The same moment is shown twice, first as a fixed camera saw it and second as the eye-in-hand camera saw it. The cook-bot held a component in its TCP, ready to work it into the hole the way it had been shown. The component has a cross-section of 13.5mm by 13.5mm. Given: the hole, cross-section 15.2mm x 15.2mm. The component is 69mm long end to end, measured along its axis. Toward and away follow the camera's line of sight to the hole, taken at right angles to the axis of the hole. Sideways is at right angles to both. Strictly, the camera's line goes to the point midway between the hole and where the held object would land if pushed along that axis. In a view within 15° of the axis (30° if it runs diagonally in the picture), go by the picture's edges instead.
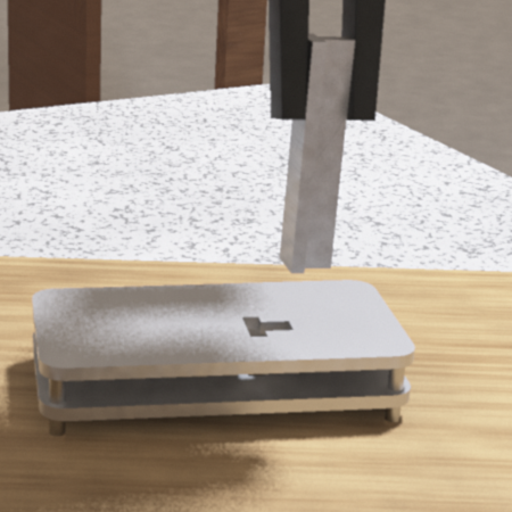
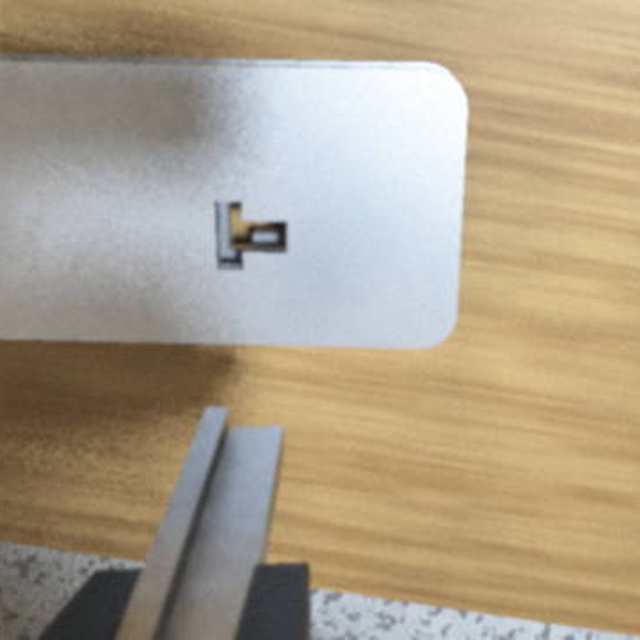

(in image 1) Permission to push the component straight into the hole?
No. Swing the component's rear end 4° closer to the camera, pivoting on its leading end. Twist it 2° clockwise, as seen from its rear end. Shift the component 10.5 mm left and 26.6 mm farther from the camera. Then guide it straight in.
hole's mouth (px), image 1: (268, 326)
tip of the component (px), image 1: (306, 265)
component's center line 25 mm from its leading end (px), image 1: (314, 185)
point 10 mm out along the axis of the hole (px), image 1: (270, 298)
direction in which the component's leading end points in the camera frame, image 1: [-0.06, 0.94, 0.32]
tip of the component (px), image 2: (246, 440)
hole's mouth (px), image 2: (251, 236)
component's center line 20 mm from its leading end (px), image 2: (230, 500)
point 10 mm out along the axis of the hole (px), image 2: (243, 251)
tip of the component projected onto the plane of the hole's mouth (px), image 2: (270, 360)
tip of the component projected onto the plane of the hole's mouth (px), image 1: (299, 365)
